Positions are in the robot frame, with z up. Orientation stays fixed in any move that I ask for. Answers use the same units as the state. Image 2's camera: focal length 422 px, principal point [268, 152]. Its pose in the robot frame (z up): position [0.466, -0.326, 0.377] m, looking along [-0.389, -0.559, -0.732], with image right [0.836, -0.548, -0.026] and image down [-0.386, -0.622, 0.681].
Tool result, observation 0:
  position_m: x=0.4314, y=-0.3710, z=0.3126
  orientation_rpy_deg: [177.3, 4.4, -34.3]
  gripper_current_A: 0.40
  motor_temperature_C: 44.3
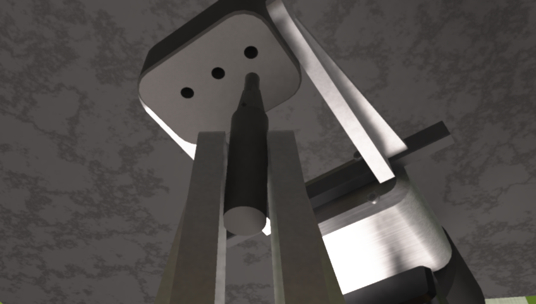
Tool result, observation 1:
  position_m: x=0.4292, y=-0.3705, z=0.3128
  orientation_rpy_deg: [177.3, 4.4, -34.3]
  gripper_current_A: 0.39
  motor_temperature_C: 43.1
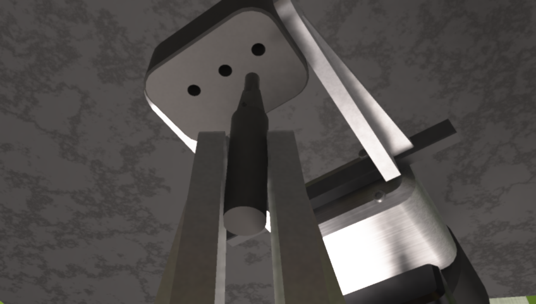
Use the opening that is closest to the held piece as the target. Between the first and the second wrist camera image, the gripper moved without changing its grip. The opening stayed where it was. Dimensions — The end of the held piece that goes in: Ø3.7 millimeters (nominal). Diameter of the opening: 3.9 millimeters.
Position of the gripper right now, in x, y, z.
x=0.4292, y=-0.3705, z=0.3128
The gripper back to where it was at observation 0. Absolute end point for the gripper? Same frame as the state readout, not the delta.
x=0.4314, y=-0.3710, z=0.3126
